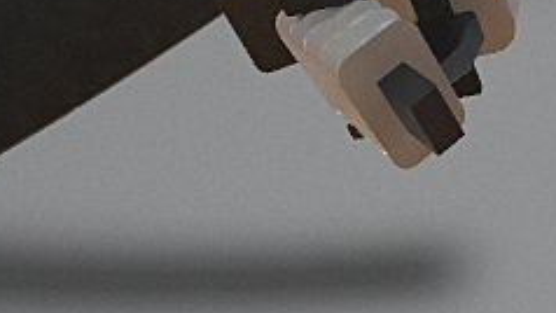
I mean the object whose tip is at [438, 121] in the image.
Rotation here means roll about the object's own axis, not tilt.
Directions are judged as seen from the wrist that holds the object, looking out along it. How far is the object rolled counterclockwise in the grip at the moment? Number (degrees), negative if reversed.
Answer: -6
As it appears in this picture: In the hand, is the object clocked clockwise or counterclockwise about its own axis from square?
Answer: counterclockwise
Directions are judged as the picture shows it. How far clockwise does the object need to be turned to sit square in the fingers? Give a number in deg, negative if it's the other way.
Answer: 6
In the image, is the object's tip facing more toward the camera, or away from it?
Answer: toward
